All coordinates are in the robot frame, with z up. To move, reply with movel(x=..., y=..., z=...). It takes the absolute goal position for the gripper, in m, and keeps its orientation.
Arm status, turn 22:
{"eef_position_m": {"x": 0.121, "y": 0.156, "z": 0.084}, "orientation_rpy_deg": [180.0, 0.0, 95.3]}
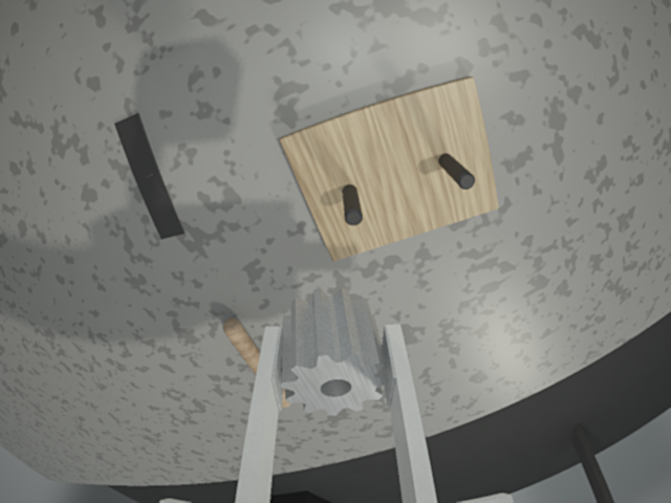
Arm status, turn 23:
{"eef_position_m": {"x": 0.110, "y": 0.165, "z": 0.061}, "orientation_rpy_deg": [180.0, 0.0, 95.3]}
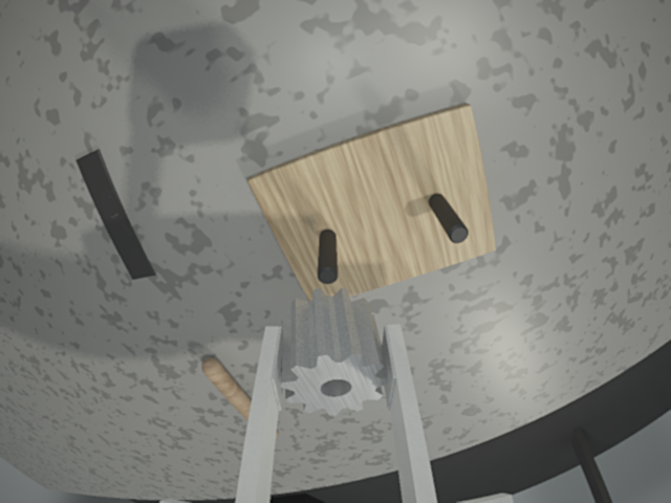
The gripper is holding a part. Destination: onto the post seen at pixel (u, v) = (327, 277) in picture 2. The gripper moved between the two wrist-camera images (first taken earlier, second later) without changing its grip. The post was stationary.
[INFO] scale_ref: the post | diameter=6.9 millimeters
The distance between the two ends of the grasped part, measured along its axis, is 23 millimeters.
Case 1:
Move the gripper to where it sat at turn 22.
movel(x=0.121, y=0.156, z=0.084)

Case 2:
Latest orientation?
[180.0, 0.0, 95.3]

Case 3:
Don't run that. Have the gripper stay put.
movel(x=0.110, y=0.165, z=0.061)

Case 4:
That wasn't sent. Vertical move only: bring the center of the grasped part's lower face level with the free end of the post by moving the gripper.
movel(x=0.110, y=0.165, z=0.043)
